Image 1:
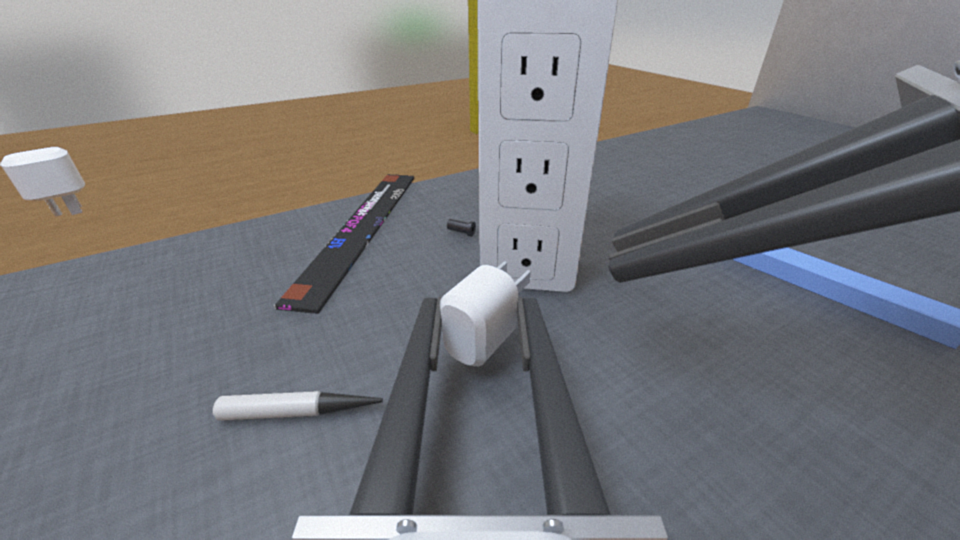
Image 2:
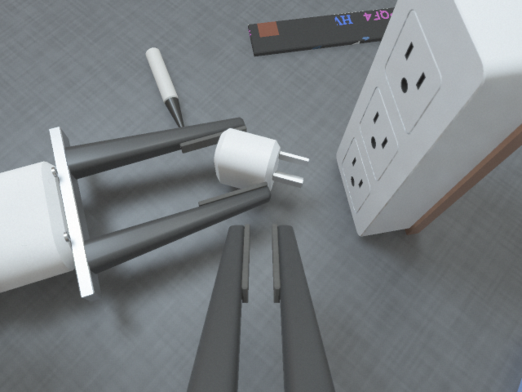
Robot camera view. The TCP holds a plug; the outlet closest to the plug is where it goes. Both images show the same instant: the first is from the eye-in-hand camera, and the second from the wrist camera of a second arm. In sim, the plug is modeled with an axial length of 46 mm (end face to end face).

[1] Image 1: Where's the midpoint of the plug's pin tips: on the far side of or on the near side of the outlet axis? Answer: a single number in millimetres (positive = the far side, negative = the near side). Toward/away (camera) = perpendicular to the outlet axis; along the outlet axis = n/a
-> -1.5
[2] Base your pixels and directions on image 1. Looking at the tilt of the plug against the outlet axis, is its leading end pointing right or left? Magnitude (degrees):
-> 27° right
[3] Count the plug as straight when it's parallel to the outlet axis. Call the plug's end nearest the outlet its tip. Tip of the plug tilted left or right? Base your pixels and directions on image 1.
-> Right
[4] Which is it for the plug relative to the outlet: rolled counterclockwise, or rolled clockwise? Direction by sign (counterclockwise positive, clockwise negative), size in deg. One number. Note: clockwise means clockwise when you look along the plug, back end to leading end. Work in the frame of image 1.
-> 0
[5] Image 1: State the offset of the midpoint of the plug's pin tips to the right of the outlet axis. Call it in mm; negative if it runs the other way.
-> -3.4
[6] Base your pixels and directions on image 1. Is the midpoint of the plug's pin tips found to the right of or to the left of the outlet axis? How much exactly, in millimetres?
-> 3.4 mm left
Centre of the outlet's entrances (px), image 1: [526, 253]
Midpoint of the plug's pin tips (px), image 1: [517, 279]
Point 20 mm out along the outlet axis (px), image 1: [524, 274]
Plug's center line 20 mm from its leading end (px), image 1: [493, 301]
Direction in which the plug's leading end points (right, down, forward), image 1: [0.57, -0.47, 0.67]
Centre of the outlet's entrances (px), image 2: [355, 176]
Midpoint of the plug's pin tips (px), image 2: [304, 177]
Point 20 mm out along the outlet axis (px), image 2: [318, 182]
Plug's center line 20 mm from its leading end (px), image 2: [267, 167]
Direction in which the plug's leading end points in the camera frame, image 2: [0.96, 0.26, -0.08]
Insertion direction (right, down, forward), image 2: [0.98, -0.16, 0.10]
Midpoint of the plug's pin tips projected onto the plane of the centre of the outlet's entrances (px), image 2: [354, 169]
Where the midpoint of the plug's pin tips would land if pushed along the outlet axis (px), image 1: [520, 250]
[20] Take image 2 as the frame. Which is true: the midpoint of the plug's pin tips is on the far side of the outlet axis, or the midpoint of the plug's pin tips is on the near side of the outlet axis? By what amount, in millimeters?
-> 0.2 mm to the near side
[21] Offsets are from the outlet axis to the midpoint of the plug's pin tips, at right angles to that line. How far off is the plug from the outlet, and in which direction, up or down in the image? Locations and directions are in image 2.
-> 3.8 mm up
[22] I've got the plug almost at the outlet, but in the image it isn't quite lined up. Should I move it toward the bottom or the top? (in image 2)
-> bottom
